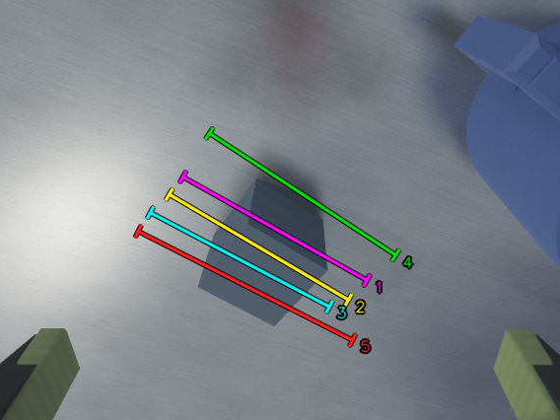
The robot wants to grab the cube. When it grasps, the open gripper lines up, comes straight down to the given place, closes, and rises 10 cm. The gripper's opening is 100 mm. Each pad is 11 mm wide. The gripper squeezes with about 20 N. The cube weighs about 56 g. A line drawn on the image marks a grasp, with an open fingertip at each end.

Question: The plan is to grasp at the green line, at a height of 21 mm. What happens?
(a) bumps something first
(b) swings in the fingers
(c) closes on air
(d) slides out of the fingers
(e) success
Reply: c
